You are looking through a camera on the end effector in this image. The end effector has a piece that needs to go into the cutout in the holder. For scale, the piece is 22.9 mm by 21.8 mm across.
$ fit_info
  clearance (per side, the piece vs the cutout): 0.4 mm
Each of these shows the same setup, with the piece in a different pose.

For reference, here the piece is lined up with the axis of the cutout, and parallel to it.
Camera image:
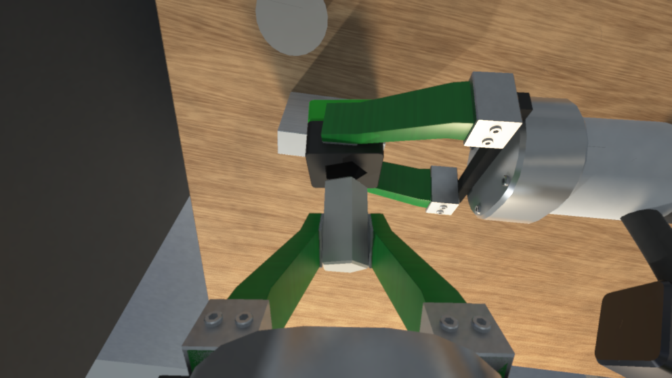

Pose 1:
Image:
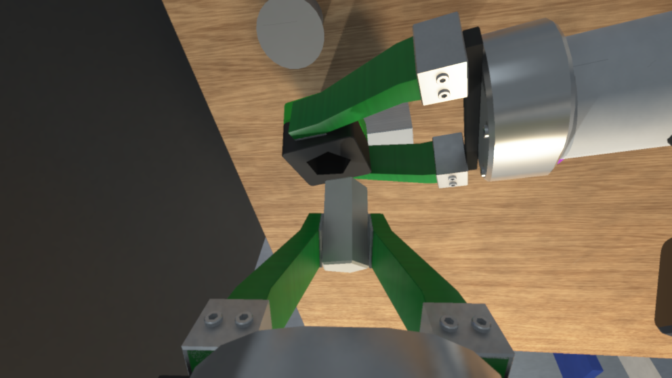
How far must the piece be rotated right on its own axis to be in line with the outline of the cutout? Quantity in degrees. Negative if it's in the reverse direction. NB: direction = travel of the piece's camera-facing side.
-18

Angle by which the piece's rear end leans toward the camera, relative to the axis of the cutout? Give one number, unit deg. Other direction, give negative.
-1

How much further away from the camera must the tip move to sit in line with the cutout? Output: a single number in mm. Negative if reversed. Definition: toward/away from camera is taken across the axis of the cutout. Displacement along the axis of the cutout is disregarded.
-2.5
